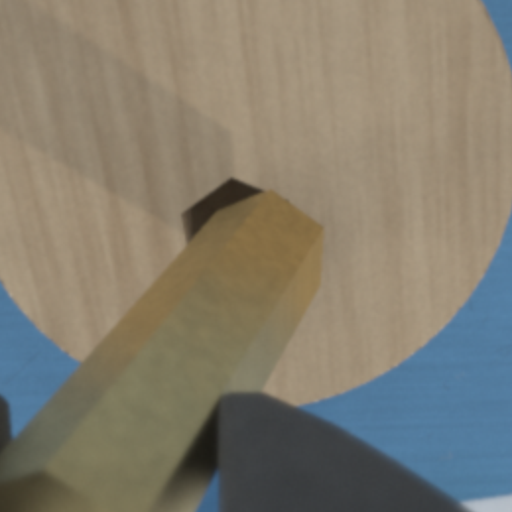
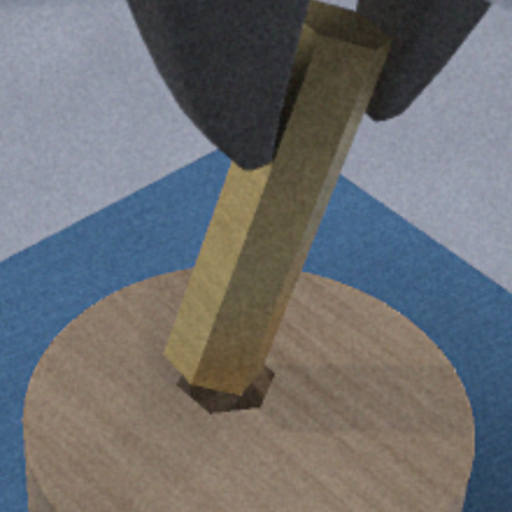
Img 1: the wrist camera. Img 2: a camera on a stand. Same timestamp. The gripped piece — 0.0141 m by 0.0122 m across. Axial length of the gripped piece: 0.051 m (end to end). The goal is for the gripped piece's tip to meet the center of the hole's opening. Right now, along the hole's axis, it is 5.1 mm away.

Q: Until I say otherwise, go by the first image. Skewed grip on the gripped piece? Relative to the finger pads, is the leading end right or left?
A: right

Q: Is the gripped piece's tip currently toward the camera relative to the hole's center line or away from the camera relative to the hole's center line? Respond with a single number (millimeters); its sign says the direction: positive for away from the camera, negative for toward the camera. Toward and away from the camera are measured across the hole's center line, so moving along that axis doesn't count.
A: -0.2

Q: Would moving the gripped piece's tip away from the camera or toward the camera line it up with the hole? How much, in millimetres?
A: away, 0.2 mm

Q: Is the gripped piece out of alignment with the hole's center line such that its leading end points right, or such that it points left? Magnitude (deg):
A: right, 20°

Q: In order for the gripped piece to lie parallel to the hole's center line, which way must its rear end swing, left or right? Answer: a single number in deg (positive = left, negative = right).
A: -20

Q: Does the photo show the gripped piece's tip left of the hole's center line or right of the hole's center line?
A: right

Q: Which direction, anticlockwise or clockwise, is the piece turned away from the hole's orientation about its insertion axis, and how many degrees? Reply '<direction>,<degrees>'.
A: clockwise,8

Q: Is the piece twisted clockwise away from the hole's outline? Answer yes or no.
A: Yes

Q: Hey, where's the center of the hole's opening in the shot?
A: [239, 236]

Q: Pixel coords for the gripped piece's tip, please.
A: [269, 248]

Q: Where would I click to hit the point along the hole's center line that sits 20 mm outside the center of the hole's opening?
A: [247, 314]

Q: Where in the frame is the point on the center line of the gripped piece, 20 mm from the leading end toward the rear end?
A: [209, 333]

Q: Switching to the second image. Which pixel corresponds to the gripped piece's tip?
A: [211, 364]

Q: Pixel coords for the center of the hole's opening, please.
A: [226, 379]

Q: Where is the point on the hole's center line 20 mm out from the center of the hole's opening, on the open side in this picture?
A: [233, 273]

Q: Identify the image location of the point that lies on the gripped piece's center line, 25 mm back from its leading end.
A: [270, 209]

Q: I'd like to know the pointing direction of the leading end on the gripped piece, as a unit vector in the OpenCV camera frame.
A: [-0.28, 0.79, 0.55]

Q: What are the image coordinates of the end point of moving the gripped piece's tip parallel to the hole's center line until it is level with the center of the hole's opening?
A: [210, 390]

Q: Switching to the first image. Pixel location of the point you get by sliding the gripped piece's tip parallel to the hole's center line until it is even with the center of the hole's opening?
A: [266, 231]

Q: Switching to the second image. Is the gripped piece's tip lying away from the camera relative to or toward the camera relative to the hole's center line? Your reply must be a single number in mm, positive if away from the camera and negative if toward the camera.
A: -2.3

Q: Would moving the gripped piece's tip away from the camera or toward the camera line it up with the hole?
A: away
